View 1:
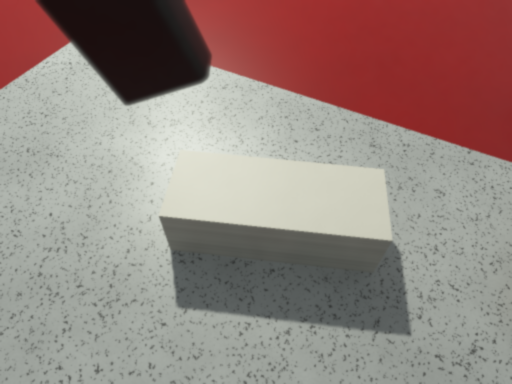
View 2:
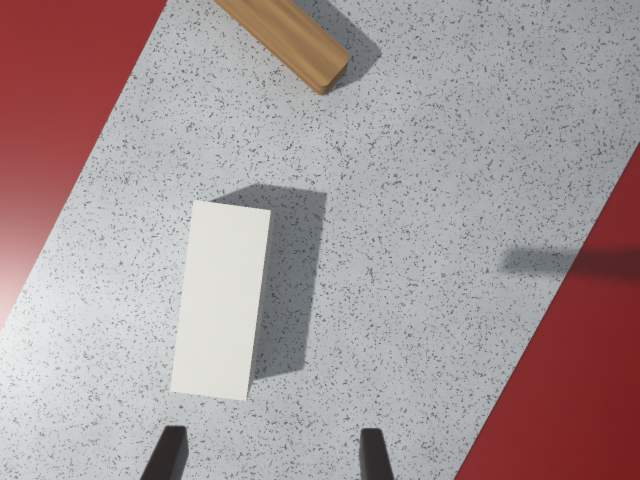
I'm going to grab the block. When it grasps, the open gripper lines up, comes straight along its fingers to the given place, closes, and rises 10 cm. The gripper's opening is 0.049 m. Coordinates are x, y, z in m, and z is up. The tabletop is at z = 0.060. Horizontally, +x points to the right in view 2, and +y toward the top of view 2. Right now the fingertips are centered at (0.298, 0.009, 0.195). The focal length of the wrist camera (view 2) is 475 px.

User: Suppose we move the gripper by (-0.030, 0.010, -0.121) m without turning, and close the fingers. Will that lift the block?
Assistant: No
